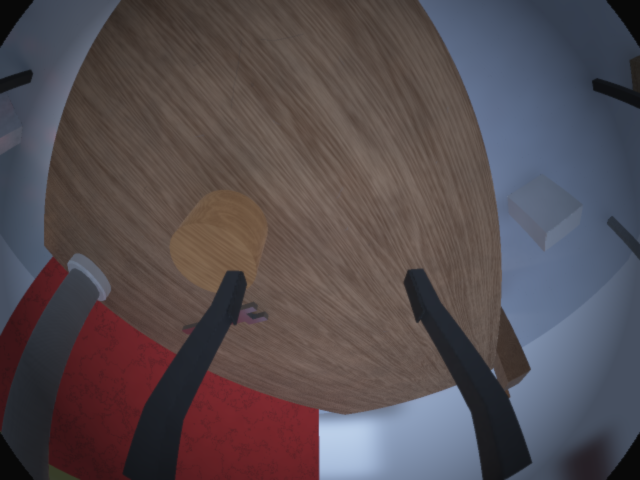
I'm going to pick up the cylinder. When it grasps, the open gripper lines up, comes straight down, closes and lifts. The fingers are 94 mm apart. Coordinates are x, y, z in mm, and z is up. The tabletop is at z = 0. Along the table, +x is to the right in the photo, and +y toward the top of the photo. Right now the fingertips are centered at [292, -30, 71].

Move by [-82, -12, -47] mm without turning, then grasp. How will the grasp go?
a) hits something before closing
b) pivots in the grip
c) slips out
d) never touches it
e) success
e
